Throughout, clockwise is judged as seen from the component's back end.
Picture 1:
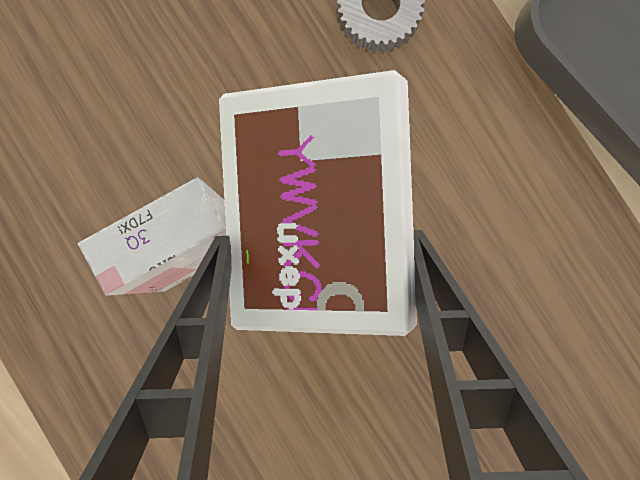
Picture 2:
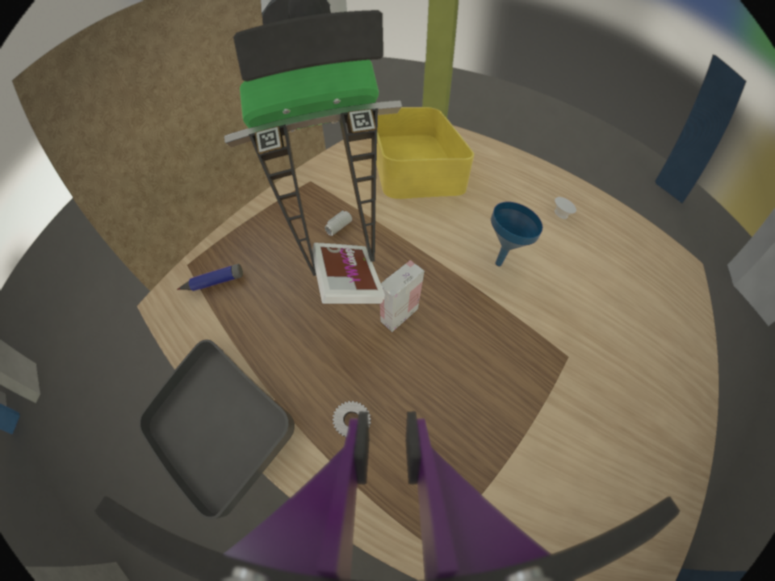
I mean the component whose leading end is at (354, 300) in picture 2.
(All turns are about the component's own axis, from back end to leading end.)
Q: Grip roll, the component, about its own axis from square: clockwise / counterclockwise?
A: counterclockwise
